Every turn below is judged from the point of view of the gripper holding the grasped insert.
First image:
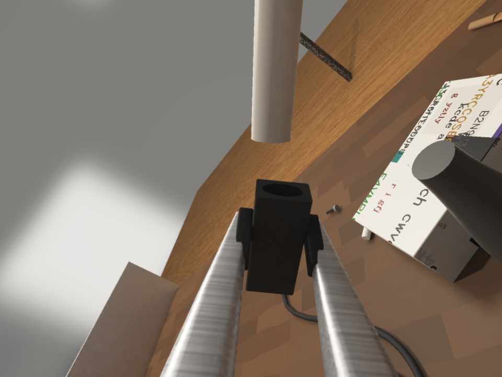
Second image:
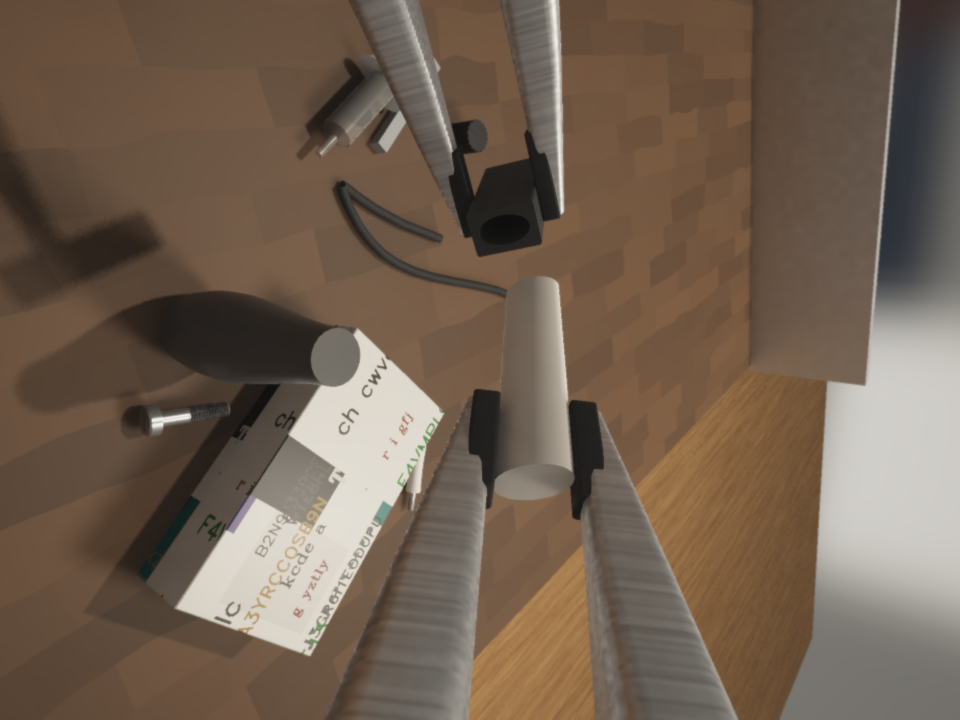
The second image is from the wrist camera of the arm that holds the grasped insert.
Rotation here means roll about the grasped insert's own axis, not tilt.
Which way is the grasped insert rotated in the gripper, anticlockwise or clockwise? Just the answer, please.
anticlockwise
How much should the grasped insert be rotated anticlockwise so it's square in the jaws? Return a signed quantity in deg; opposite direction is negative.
-21
